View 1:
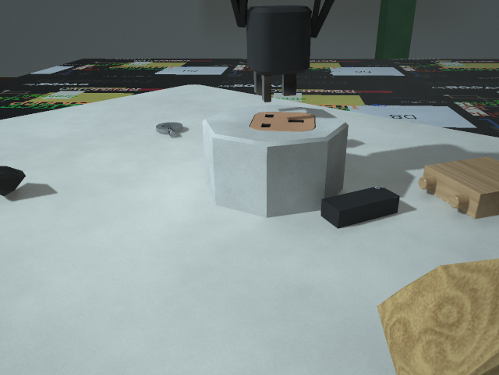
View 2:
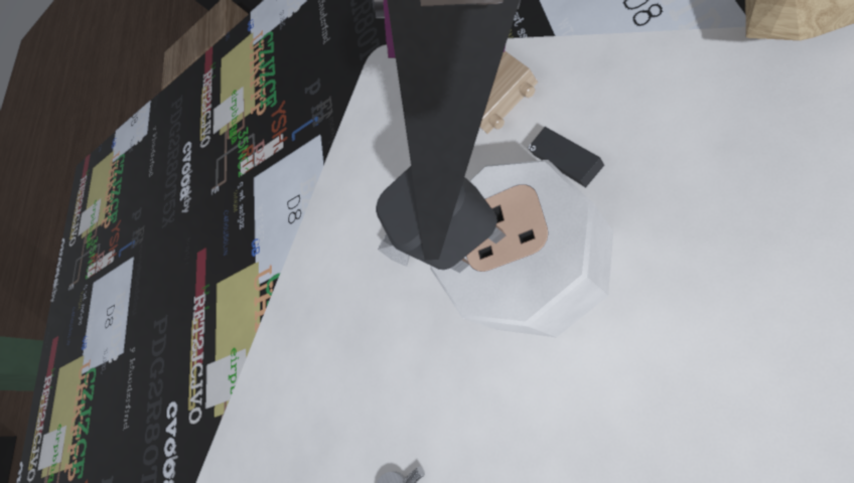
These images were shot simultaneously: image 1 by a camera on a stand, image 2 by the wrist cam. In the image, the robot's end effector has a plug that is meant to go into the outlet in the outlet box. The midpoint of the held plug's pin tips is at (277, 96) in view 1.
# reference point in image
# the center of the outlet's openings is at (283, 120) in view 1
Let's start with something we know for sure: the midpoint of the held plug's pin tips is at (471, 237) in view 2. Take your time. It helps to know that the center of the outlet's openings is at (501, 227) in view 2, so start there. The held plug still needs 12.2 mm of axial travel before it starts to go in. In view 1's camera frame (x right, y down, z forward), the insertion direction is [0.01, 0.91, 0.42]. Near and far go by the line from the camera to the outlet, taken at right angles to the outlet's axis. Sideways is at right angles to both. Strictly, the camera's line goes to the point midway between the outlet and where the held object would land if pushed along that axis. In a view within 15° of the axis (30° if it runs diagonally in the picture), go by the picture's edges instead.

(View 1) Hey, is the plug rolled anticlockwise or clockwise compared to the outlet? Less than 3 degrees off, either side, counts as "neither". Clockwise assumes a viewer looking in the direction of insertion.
Anticlockwise
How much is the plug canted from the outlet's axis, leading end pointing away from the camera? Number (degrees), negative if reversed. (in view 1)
1
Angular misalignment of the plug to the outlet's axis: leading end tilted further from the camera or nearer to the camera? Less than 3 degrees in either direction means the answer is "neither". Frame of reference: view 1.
neither
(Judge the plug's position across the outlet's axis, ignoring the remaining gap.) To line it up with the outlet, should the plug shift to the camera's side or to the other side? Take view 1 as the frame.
the camera's side
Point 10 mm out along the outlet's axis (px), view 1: (283, 104)
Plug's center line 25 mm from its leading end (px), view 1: (277, 53)
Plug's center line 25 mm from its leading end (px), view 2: (445, 220)
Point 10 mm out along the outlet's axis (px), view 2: (492, 221)
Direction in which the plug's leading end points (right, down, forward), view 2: [0.52, 0.29, 0.81]
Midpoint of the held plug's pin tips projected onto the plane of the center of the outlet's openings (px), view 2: (482, 244)
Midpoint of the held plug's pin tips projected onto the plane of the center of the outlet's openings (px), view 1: (277, 115)
